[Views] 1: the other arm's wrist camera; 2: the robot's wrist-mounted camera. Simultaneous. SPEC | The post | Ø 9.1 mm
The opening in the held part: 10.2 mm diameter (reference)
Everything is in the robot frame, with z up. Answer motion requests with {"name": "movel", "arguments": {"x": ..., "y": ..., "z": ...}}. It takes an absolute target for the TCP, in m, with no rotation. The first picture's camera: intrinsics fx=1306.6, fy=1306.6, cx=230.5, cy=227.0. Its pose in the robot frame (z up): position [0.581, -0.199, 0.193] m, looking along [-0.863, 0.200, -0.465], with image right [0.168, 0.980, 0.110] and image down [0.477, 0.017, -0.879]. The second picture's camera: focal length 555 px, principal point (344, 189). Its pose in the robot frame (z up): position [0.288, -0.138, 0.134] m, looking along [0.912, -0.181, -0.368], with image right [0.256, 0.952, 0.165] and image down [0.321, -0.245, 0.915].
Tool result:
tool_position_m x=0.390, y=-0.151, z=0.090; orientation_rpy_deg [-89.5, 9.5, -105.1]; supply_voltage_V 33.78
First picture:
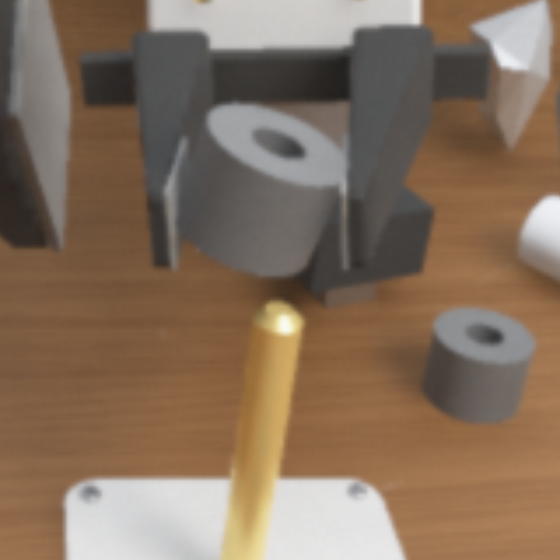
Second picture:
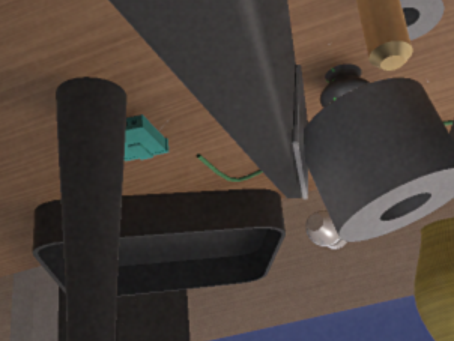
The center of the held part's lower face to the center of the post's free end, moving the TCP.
{"name": "movel", "arguments": {"x": 0.394, "y": -0.143, "z": 0.077}}
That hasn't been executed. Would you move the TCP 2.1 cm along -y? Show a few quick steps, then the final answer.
Now at x=0.390, y=-0.151, z=0.090
Move by x=0.000, y=-0.021, z=0.000
x: 0.390 + 0.000 = 0.390
y: -0.151 - 0.021 = -0.172
z: 0.090 + 0.000 = 0.090
Answer: {"name": "movel", "arguments": {"x": 0.390, "y": -0.172, "z": 0.090}}
